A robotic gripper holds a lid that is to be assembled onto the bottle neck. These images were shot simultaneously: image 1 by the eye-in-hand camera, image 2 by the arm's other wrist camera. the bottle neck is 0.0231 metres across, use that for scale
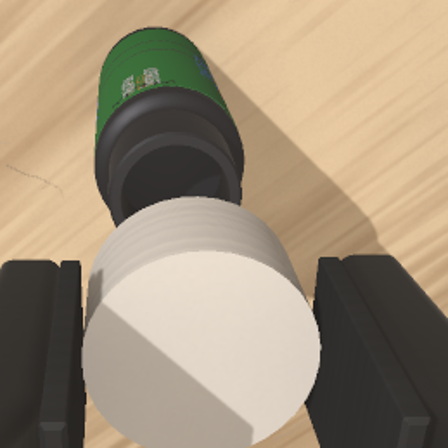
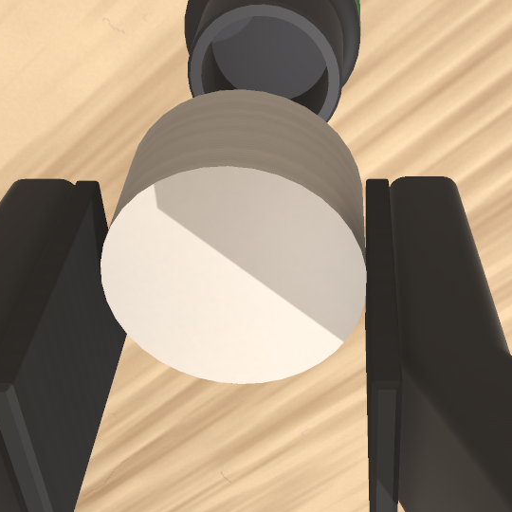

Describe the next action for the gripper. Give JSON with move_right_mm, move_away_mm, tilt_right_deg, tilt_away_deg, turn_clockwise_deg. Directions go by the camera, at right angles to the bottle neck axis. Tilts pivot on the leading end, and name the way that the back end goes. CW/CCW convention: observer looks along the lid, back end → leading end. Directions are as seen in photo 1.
{"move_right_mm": 0.4, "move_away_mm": -0.2, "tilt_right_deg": 1, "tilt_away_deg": 1, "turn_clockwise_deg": 0}
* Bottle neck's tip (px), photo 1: (175, 199)
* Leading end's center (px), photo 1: (190, 294)
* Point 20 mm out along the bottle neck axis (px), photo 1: (183, 245)
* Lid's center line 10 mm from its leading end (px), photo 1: (195, 330)
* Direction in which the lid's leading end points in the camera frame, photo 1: [0.01, -0.50, 0.87]
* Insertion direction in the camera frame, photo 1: [-0.01, -0.51, 0.86]
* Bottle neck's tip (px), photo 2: (265, 80)
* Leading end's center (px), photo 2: (247, 199)
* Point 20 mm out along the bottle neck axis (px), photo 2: (254, 141)
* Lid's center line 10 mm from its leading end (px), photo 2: (240, 245)
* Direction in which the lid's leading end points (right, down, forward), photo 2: [-0.01, -0.65, 0.76]
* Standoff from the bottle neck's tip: 35.7 mm
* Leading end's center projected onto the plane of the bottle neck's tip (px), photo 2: (267, 78)
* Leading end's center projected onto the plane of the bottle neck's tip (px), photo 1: (173, 201)

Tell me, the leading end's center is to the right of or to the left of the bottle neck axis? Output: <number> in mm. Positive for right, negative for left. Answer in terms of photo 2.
0.3
